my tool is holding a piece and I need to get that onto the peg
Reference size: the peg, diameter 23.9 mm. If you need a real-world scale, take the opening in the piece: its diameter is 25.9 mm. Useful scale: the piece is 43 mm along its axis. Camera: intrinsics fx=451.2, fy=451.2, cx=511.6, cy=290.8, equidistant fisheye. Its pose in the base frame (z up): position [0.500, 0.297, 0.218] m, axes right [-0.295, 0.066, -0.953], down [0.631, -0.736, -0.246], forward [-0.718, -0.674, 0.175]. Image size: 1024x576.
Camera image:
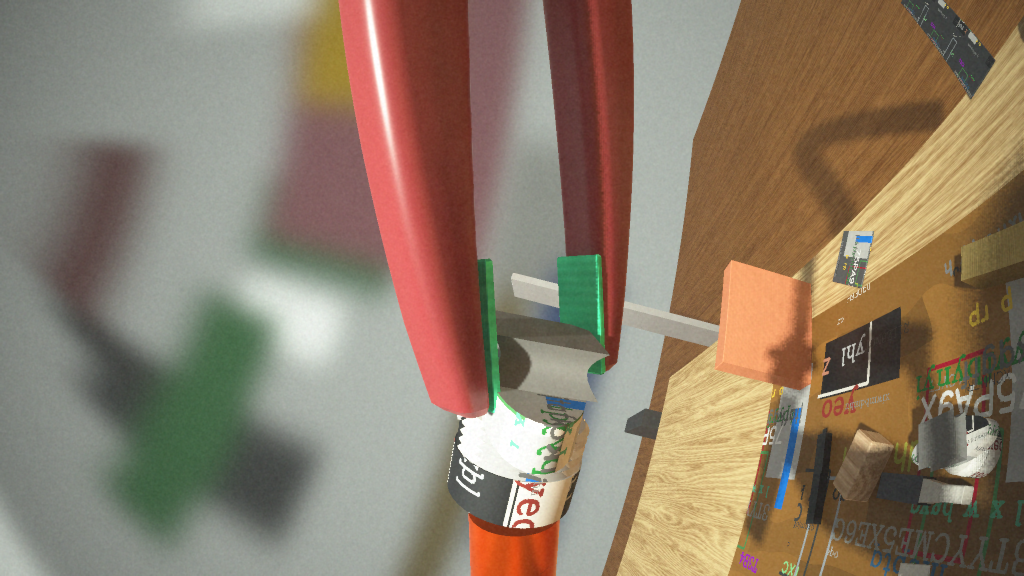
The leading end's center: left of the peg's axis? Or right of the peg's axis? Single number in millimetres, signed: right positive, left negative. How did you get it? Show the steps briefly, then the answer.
Leading end at [508, 491], peg at [514, 510]
Gap along the axis ≈ 6.6 mm
Pushed straight on, it lands at [508, 512]
Its miss has a component of 5.8 px left
Scale that way ≈ 3.86 px/mm
Offset = 5.8 / 3.86 = 1.5 mm
=> -1.5

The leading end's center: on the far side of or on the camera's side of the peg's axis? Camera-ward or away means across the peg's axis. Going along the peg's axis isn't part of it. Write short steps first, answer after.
Leading end at [508, 491], peg at [514, 510]
Gap along the axis ≈ 6.6 mm
Pushed straight on, it lands at [508, 512]
Its miss has a component of 2.3 px towards the camera
Scale that way ≈ 1.99 px/mm
Offset = 2.3 / 1.99 = 1.2 mm
=> camera's side

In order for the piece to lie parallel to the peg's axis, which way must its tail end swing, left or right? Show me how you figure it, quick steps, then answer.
Leading end at [508, 491]
30 mm back along its center line: [533, 383]
If it were straight, that would be at [510, 379]
The difference has a component of 23.1 px right
At about 4.31 px/mm, that's 23.1 / 4.31 = 5.4 mm
Its tail end leans asin(5.4 / 30) = 10° that way, so its leading end points left
=> left

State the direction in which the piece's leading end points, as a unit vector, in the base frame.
[0.58, -0.81, -0.04]

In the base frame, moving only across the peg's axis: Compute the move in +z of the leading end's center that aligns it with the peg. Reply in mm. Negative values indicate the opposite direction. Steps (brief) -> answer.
Move right ≈ 1.5 mm, along [-0.28, 0.06, -0.96]
Move away from the camera ≈ 1.1 mm, along [-0.77, -0.61, 0.19]
z: 1.5 × -0.96 + 1.1 × 0.19 = -1.2 mm
=> -1.2

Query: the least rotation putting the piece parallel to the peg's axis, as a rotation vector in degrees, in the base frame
[9, 6, 1]

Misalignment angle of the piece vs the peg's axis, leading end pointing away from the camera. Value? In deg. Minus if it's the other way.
3

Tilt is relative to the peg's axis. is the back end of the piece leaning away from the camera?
no

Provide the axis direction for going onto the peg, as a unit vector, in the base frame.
[0.58, -0.79, -0.22]

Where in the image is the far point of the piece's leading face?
[510, 462]

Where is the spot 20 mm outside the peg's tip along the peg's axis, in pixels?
[515, 442]

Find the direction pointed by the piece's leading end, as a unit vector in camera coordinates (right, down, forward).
[-0.19, 0.97, 0.12]
